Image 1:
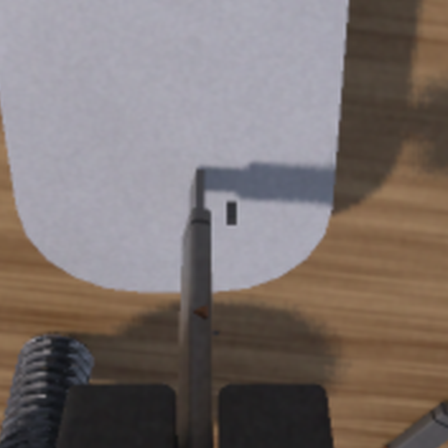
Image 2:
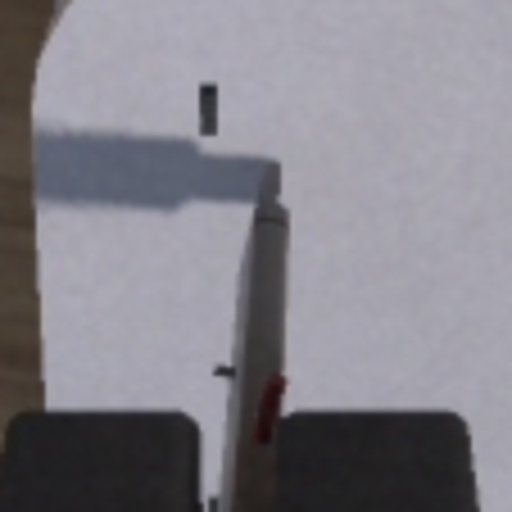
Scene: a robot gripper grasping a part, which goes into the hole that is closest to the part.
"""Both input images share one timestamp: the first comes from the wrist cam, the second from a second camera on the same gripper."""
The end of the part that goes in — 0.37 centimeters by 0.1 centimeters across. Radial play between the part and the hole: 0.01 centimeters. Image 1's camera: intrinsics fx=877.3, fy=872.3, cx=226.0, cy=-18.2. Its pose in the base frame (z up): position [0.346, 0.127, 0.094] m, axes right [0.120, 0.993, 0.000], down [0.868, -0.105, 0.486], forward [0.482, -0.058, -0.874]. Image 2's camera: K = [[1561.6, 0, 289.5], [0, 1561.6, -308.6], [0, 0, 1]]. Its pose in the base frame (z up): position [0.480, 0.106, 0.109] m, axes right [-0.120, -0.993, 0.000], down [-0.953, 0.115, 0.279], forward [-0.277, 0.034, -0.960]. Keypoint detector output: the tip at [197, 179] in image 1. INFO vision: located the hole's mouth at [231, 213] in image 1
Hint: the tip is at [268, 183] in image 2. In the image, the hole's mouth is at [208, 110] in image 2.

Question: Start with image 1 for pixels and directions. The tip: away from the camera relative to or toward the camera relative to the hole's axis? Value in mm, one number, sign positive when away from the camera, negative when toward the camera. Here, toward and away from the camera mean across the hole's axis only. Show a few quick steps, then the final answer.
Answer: Image 1: tip at [197, 179], hole at [231, 213]
Image 2: tip at [268, 183], hole at [208, 110]
Let g be the gap along the axis, d the offset away from image 1's camera, and s the offset to the right in image 1
s ≈ -4.3 mm
In image 1 it looks -3.9 mm out along the axis: 0.69 g + 0.72 d + 0.02 s = -3.9
In image 2 it looks 4.6 mm out along the axis: 0.52 g - 0.85 d + 0.07 s = 4.6
Solving: g = 0.3 mm, d = -5.6 mm
Answer: -5.6
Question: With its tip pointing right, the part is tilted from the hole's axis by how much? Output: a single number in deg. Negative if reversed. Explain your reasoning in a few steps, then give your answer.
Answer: Tip at [197, 179]
30 mm back along its center line: [194, 417]
If it were straight, that would be at [187, 406]
The difference has a component of 7.4 px right
At about 11.07 px/mm, that's 7.4 / 11.07 = 0.7 mm
Its rear end leans asin(0.7 / 30) = 1° that way, so its tip points left
Answer: -1
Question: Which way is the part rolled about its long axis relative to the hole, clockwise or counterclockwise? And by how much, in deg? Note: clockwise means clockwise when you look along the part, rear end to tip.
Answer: Clockwise, 13 degrees
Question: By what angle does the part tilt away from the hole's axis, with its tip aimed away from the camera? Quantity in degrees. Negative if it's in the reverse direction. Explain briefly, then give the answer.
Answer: If it were straight, the part would be seen about 42° from end-on
It's seen about 45° from end-on
Its rear end leans 45 - 42 = 3° away from the camera, so its tip points toward the camera
Answer: -3
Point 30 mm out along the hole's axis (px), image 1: [233, 442]
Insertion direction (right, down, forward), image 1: [0.00, -0.49, 0.87]
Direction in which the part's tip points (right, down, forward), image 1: [-0.02, -0.53, 0.85]
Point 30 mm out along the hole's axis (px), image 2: [178, 426]
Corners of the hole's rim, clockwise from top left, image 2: [198, 84], [217, 84], [217, 135], [199, 135]
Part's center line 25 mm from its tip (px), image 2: [252, 428]
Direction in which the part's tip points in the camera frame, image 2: [0.02, -0.23, 0.97]
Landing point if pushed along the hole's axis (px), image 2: [268, 181]
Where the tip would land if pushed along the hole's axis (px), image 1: [197, 178]
